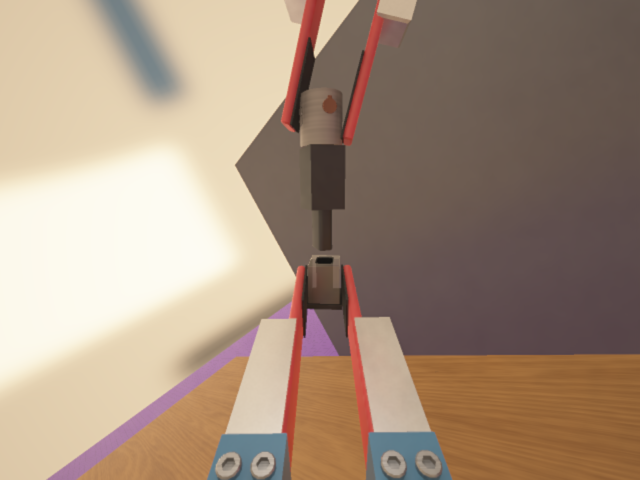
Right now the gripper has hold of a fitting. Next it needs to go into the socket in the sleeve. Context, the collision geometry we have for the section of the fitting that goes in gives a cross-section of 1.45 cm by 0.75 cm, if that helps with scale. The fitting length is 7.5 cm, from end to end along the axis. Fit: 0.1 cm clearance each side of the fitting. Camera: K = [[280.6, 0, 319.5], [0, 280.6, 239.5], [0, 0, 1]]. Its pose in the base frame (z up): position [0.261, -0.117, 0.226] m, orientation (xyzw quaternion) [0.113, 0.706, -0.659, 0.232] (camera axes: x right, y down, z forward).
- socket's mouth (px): (324, 260)
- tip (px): (322, 247)
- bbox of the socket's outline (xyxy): [316, 256, 333, 263]
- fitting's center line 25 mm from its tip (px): (321, 200)
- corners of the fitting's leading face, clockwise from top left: (312, 246), (324, 245), (332, 250), (319, 251)
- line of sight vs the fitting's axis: 78 deg
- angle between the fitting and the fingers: 15 deg
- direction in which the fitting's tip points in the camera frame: [0.01, 0.98, 0.18]
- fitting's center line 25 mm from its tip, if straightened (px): (321, 200)
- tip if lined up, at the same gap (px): (324, 243)
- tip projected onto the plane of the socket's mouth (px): (322, 266)
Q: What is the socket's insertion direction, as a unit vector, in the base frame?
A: [0.48, -0.08, -0.87]
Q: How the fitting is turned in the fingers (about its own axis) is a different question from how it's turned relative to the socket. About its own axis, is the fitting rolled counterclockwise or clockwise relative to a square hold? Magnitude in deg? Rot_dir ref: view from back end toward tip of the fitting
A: 23 deg counterclockwise
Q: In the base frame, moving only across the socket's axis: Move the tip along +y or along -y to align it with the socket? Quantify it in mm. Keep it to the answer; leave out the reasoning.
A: 13.2 mm -y
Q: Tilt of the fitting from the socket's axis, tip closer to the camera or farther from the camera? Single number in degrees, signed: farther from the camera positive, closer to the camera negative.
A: 0
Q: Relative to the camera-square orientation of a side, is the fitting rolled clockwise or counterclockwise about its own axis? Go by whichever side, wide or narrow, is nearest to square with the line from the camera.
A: counterclockwise
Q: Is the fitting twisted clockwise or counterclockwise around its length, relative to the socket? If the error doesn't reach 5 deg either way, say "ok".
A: counterclockwise
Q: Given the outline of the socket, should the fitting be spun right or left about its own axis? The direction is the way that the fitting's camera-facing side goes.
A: left
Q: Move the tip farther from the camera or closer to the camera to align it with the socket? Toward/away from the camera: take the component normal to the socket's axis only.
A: farther
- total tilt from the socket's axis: 0 deg
